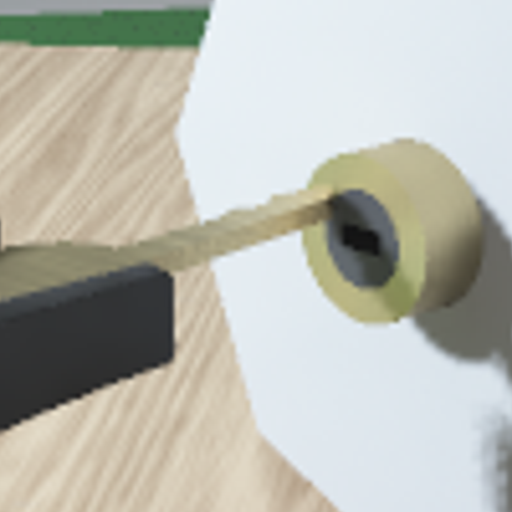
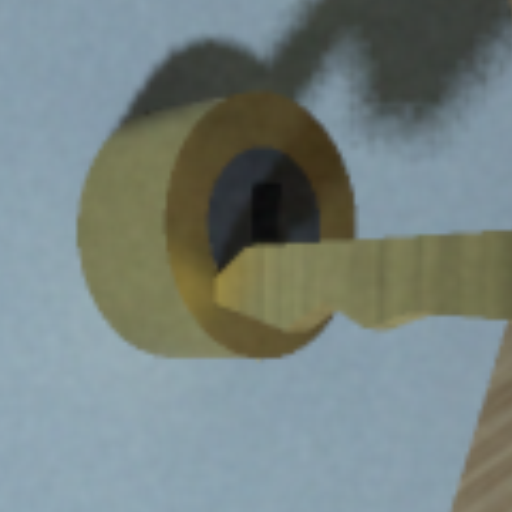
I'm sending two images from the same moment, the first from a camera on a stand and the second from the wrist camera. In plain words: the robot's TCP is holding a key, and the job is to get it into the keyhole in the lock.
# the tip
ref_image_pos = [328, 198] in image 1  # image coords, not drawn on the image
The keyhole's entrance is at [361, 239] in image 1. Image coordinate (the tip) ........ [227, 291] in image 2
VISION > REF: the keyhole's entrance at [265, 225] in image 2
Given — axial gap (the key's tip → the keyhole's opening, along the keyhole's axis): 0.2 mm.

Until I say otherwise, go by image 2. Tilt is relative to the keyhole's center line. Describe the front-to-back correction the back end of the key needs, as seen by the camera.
Leaning toward the camera

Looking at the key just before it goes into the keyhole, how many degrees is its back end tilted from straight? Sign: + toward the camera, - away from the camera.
-3°

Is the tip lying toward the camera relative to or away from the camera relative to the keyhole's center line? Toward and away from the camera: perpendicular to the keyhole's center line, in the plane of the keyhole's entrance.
toward

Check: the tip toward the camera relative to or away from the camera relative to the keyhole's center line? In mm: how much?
toward, 4.6 mm

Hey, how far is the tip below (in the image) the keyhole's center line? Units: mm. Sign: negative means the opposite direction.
4.9

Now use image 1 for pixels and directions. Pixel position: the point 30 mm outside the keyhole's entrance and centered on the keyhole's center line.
[174, 290]

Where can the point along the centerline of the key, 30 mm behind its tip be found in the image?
[141, 261]

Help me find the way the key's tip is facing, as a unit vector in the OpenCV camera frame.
[0.81, -0.19, 0.56]

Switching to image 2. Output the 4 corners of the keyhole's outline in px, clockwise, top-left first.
[252, 180], [280, 184], [277, 269], [249, 267]

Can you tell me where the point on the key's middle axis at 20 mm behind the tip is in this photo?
[477, 283]

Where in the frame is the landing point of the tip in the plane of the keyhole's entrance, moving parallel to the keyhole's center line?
[225, 291]

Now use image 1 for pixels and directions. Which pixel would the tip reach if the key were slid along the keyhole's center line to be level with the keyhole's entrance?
[329, 197]

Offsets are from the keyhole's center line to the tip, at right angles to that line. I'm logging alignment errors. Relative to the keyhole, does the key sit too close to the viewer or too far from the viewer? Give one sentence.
It sits too far from the viewer.

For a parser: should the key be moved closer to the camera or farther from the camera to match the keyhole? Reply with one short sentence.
It should be moved closer to the camera.
